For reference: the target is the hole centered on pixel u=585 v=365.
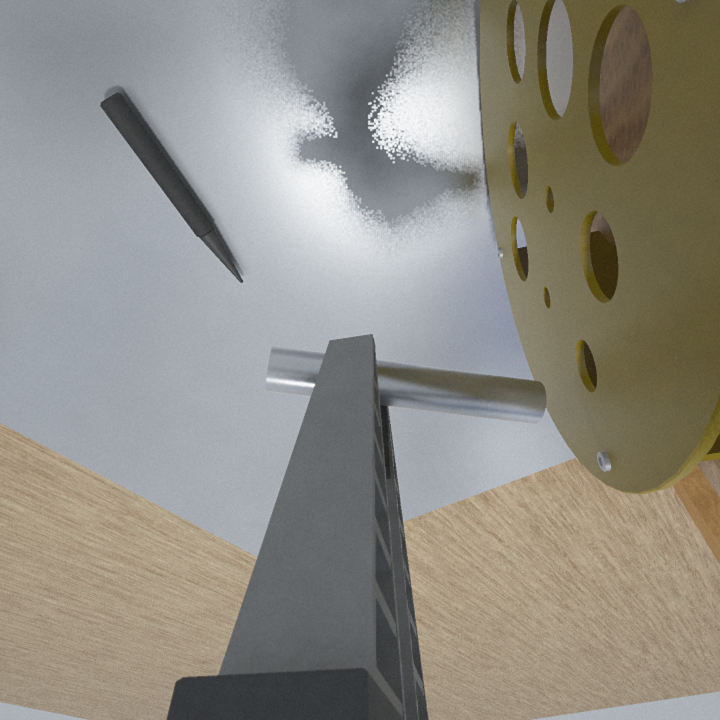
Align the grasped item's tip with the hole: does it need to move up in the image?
Yes
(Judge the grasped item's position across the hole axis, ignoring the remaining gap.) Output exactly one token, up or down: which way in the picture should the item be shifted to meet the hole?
up
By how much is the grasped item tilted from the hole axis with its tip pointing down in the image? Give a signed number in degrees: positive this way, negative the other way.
16
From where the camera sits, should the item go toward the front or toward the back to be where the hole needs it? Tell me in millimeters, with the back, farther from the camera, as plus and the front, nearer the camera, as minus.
-29.8 mm
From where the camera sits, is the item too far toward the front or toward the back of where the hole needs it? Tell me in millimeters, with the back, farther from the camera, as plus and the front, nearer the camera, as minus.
+29.8 mm
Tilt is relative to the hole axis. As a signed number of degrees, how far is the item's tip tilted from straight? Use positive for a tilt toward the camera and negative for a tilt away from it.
-18°
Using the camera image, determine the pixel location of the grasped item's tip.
(535, 402)
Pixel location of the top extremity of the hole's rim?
(579, 339)
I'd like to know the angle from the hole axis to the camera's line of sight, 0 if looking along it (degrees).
73°
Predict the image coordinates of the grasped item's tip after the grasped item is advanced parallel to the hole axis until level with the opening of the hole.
(563, 397)
